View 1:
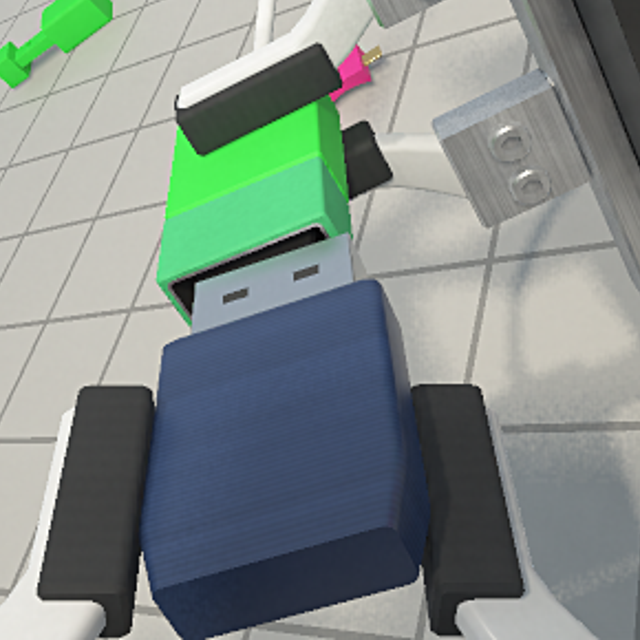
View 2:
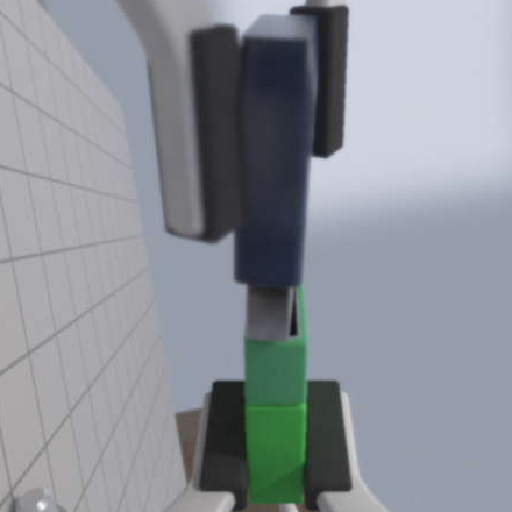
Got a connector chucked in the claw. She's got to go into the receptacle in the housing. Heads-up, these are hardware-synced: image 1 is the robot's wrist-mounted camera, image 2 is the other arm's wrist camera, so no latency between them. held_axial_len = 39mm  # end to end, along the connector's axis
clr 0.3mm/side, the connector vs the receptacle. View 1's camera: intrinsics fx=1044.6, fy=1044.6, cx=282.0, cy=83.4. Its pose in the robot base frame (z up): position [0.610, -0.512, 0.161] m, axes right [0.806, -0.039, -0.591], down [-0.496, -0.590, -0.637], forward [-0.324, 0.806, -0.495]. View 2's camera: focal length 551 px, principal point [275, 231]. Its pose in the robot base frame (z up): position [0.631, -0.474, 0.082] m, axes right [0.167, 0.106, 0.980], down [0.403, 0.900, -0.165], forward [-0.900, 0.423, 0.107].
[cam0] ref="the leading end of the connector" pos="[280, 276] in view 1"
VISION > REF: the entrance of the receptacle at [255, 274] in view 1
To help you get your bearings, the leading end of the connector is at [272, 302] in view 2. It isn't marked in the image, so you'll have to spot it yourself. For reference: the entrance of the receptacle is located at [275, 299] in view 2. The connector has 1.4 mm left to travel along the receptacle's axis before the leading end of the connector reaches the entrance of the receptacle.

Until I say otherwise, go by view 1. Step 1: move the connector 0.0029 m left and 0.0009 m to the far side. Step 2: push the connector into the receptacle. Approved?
No. Swing the connector's rear end 2° to the far side, pivoting on its leading end. Roll it 5° counterclockwise, as seen from its rear end. Then make that move, and push it straight in.
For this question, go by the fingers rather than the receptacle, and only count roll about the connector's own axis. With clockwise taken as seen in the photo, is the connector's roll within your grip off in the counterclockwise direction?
Yes
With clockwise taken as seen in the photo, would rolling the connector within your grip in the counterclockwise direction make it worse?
Yes
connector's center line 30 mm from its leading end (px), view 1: [283, 491]
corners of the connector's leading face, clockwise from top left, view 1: [194, 282], [348, 231], [366, 270], [215, 319]
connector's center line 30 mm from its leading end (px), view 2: [280, 103]
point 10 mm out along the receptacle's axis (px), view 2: [275, 242]
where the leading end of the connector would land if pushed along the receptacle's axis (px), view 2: [272, 310]
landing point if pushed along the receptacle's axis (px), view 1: [280, 268]
